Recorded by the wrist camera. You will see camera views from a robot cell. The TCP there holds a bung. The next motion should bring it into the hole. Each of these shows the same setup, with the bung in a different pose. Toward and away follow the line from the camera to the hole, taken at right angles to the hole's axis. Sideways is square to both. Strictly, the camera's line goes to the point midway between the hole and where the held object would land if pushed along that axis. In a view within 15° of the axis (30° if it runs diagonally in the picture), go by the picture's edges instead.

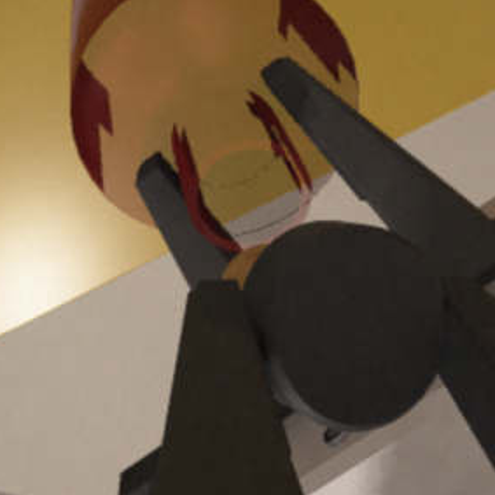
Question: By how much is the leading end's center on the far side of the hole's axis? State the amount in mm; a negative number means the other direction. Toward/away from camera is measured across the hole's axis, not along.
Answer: 2
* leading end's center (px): (266, 295)
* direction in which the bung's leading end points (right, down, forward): [-0.26, 0.05, 0.97]

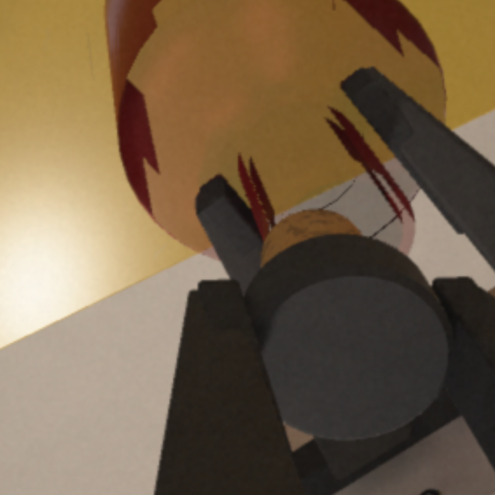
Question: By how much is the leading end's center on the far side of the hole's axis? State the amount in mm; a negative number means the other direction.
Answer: 1
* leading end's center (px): (313, 255)
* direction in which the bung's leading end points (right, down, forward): [0.06, -0.32, 0.94]

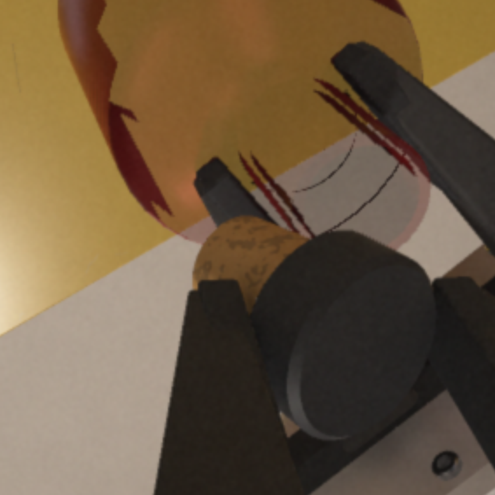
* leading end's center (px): (234, 264)
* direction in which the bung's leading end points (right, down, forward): [-0.50, -0.26, 0.83]

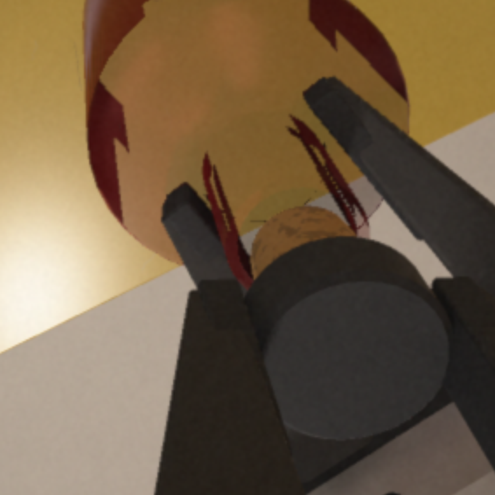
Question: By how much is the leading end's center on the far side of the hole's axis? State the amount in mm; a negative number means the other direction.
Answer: 0
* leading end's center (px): (302, 251)
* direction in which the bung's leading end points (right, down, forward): [-0.02, -0.36, 0.93]

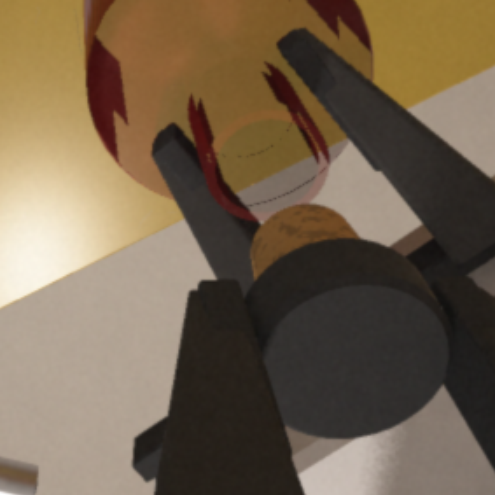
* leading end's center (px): (302, 249)
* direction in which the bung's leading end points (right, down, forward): [-0.02, -0.39, 0.92]

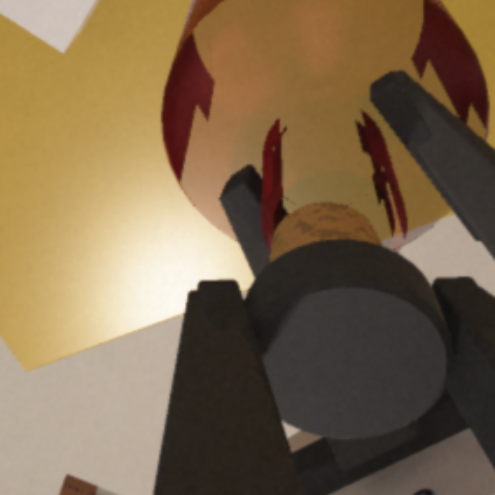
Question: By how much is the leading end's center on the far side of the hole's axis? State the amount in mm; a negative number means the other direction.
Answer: 0
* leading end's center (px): (324, 247)
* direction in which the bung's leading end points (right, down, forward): [0.13, -0.41, 0.90]

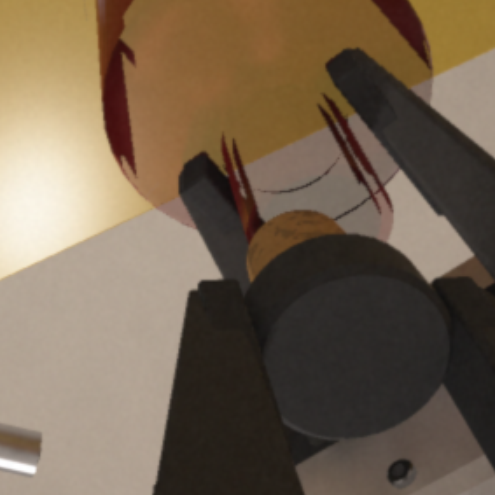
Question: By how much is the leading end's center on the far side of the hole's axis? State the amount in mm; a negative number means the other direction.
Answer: 2
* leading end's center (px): (297, 256)
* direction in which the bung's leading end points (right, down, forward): [-0.04, -0.32, 0.95]
